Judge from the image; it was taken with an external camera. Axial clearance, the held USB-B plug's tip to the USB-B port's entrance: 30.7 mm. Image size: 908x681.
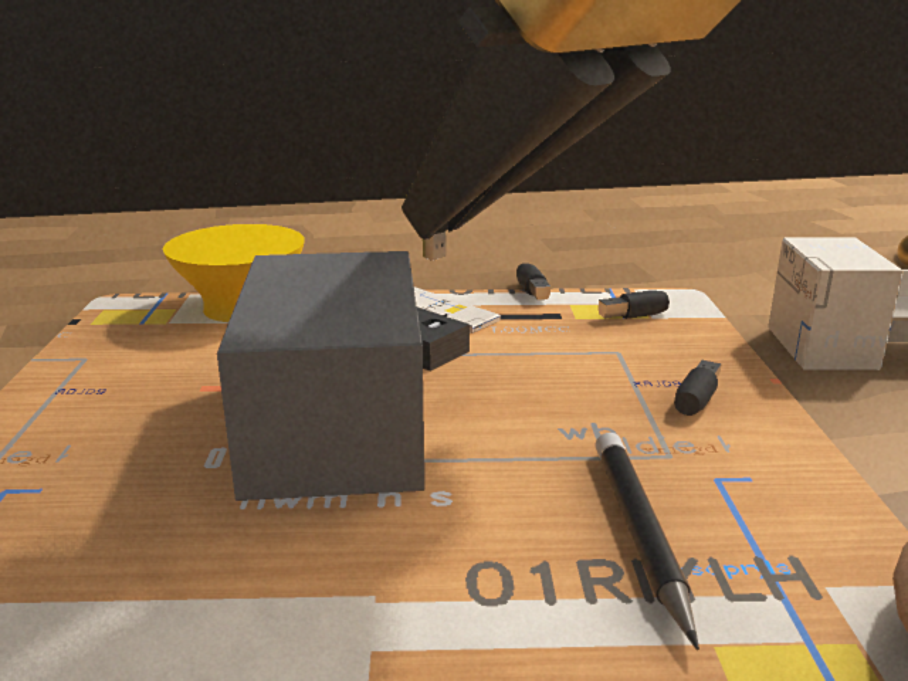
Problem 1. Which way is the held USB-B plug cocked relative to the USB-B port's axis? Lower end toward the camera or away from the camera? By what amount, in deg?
0°

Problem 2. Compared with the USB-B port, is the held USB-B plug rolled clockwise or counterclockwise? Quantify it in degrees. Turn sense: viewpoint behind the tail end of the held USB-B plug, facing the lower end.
Hard to tell from this view: probably between 27° clockwise and 9° counterclockwise. I'd look again from closer, or from another side.

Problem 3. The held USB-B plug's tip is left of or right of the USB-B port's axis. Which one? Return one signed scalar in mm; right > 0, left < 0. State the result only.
0

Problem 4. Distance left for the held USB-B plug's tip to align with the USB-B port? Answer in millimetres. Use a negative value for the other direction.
0
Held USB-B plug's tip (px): (433, 257)
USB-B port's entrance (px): (433, 323)
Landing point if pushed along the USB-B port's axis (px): (434, 323)
